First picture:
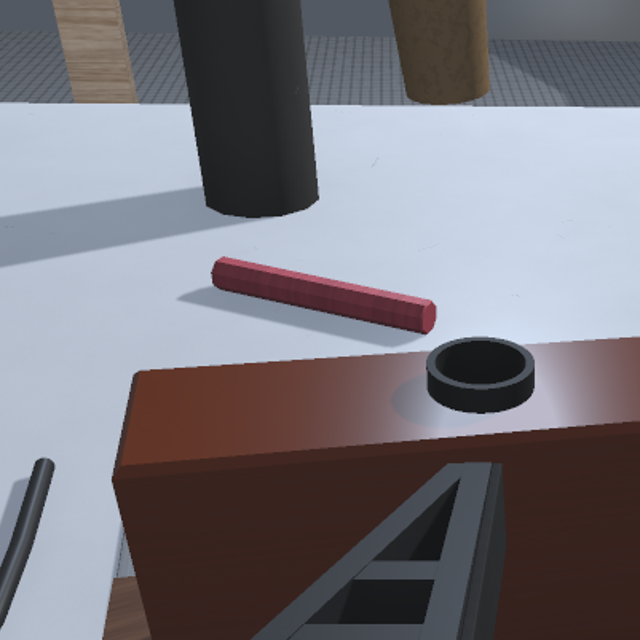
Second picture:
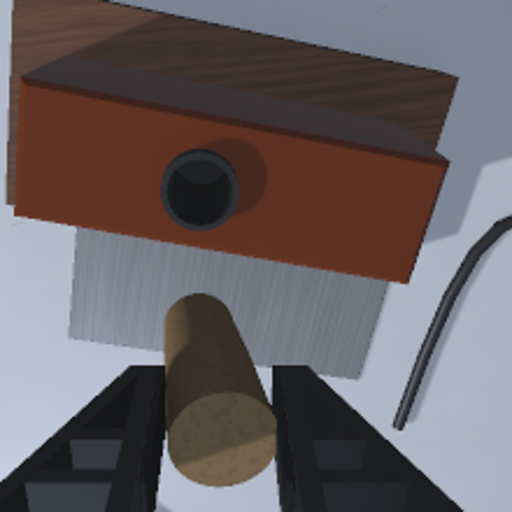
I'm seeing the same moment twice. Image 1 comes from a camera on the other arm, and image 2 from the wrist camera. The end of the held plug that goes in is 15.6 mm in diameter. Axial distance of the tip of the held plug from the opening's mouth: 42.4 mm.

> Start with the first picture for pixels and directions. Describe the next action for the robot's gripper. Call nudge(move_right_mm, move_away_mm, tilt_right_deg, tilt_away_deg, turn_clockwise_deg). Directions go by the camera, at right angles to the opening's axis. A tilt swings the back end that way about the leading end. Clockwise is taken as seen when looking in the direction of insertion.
nudge(4.6, -14.6, 5, 3, 0)
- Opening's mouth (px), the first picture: (480, 361)
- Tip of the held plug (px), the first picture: (448, 90)
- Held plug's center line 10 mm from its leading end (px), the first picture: (440, 26)
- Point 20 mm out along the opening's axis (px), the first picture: (479, 255)
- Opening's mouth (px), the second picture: (199, 193)
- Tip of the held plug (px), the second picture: (198, 325)
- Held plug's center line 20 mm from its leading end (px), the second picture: (208, 372)
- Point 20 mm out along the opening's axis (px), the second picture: (199, 216)
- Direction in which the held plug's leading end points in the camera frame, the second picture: [-0.12, -0.47, 0.87]
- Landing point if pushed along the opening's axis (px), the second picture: (199, 253)
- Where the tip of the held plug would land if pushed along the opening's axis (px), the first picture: (454, 324)
